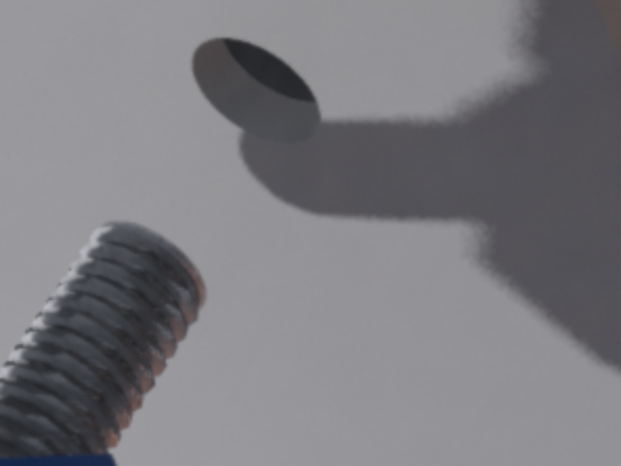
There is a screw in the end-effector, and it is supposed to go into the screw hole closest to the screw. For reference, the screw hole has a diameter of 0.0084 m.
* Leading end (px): [152, 264]
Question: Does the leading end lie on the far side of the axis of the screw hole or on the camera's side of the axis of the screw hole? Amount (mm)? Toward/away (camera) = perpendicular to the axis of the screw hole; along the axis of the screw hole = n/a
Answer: 9.7 mm to the far side
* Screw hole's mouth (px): [255, 91]
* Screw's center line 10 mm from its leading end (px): [65, 396]
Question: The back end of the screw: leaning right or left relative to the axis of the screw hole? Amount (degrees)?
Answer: 0°
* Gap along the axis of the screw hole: 8.0 mm
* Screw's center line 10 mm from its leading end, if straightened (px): [65, 396]
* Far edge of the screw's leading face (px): [135, 288]
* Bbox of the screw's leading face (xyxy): [97, 218, 208, 308]
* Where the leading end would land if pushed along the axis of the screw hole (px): [215, 169]
